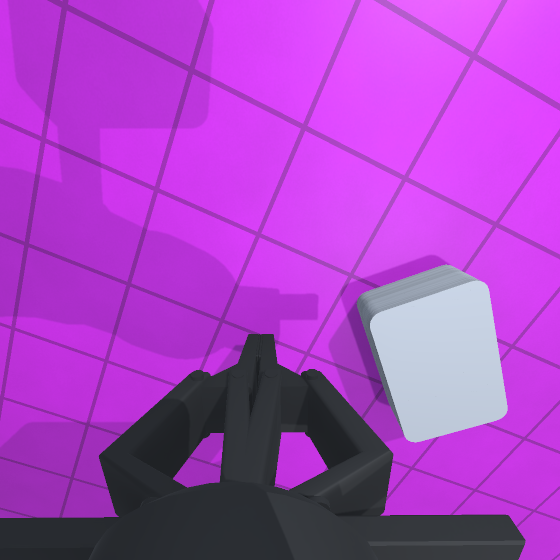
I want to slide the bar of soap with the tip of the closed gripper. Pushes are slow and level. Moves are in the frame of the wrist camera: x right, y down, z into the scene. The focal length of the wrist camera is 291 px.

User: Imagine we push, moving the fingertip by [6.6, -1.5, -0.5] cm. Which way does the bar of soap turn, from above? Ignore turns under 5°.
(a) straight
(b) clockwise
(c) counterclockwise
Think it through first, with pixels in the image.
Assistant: The push goes from [261, 353] to [400, 323].
In the image, it goes mostly right.
The center of mass is at [430, 355].
The push's line passes above the center of mass.
Pushing right, above the center of mass, turns it clockwise.
Answer: b
